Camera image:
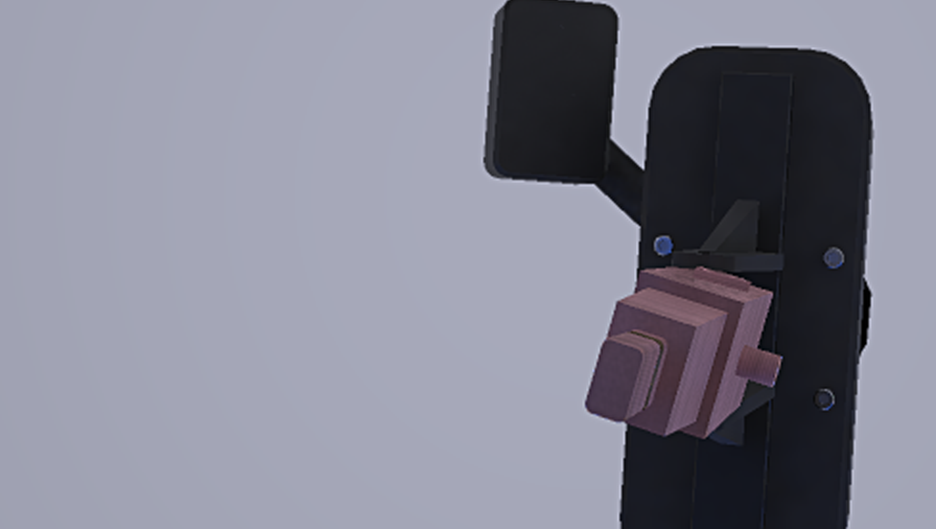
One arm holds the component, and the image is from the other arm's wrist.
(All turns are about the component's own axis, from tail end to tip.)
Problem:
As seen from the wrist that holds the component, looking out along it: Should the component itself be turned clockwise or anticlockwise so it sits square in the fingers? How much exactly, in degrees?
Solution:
Clockwise, 13°
